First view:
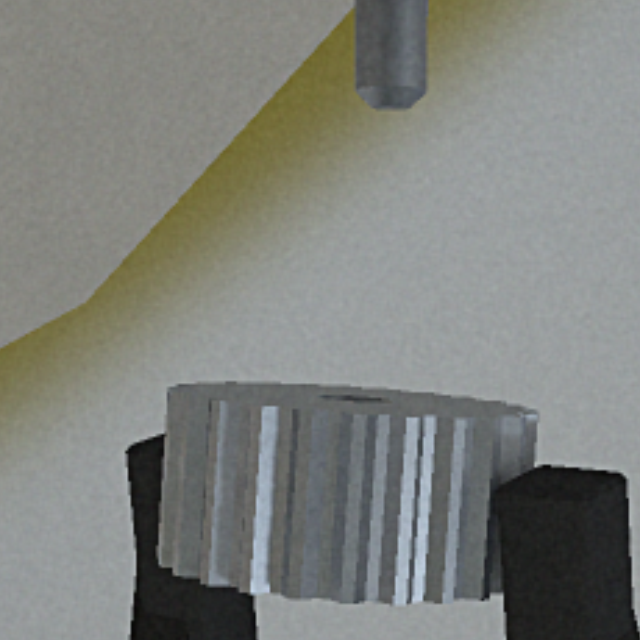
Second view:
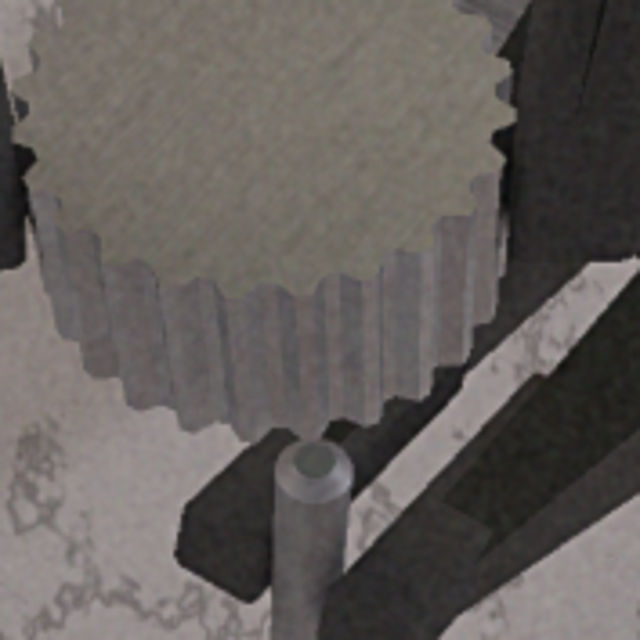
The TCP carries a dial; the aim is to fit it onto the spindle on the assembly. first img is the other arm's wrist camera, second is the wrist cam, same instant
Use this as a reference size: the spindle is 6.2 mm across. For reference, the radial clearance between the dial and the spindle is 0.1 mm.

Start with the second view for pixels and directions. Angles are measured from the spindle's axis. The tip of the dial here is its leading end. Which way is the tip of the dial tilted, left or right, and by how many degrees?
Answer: Right, 4 degrees

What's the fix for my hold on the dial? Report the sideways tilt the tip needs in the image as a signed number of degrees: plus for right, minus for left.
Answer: -4°

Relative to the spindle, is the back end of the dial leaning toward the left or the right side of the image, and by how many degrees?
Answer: Toward the left side, 4 degrees

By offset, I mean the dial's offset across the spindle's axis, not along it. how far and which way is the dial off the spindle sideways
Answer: 3.6 mm left
